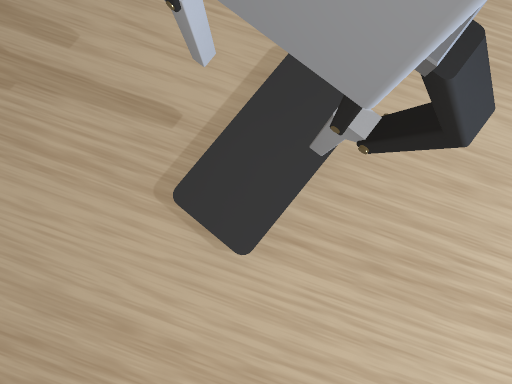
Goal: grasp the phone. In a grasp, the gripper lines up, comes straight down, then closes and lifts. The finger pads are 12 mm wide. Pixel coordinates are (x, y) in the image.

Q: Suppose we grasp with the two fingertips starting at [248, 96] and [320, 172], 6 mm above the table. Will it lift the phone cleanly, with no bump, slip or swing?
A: Yes
